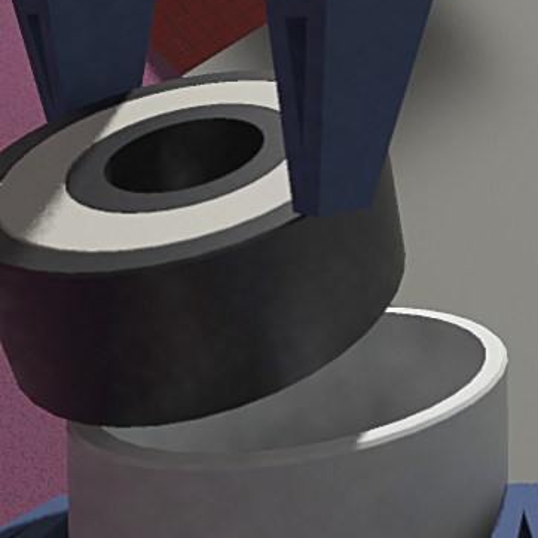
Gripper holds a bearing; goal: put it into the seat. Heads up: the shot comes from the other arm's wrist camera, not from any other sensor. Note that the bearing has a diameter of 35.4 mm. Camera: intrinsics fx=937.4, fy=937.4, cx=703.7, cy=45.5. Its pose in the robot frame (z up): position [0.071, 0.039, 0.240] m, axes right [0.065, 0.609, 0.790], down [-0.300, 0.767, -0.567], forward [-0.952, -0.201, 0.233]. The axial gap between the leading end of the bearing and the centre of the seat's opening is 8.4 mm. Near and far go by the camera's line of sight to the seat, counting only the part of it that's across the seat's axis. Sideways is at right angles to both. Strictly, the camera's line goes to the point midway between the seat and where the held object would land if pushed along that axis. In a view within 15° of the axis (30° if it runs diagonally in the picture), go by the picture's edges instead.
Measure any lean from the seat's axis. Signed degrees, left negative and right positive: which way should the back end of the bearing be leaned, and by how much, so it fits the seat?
+9.2°
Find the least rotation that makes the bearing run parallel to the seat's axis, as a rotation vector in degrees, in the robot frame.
[-1, -14, -18]
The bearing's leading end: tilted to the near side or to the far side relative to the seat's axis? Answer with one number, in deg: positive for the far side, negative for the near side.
+20.7
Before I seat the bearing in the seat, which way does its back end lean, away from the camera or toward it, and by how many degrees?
Toward the camera, by 20.7 degrees.
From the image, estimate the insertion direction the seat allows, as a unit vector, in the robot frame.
[-0.34, 0.76, -0.56]
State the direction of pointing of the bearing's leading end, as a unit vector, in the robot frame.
[-0.68, 0.61, -0.42]
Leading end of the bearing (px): [222, 288]
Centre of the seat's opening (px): [304, 369]
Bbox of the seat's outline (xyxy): [95, 311, 486, 453]
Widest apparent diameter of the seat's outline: 394 px
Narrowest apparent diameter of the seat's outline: 128 px
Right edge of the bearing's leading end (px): [403, 246]
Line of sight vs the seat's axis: 70.2°
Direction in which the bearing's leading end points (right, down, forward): [-0.01, 0.91, 0.42]
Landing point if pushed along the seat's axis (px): [224, 370]
